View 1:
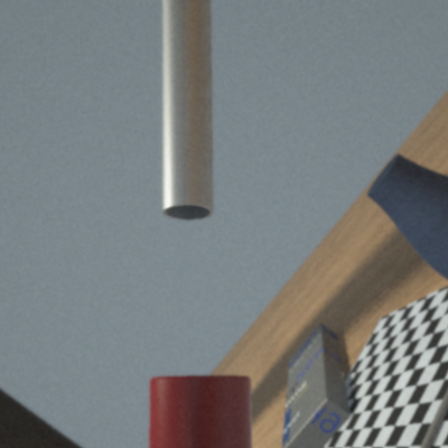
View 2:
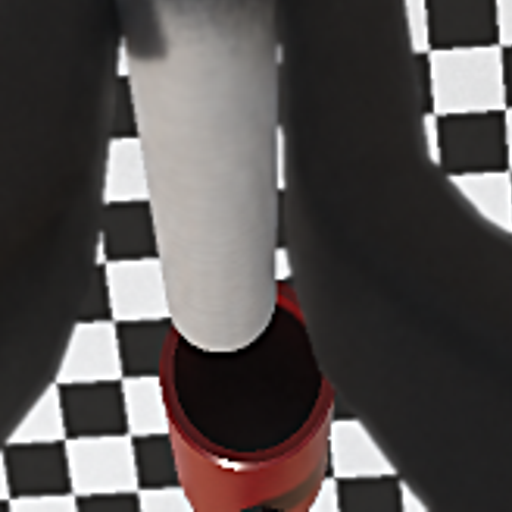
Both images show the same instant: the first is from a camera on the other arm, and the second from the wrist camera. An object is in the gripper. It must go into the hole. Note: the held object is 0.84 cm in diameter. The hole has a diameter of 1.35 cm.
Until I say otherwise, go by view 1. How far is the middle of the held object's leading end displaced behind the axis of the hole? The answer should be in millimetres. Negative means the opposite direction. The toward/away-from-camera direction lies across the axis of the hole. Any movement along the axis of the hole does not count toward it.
1.5

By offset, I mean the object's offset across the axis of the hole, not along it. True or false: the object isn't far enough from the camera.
False
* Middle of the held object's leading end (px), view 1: (188, 212)
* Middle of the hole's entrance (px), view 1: (200, 376)
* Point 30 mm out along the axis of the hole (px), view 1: (199, 193)
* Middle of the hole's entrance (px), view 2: (247, 366)
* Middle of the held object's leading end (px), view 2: (221, 291)
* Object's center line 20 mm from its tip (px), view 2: (214, 198)
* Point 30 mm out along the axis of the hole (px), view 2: (243, 257)
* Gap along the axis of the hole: 27.3 mm
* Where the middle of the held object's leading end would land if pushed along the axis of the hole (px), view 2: (228, 387)
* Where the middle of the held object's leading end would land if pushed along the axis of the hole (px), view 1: (188, 377)
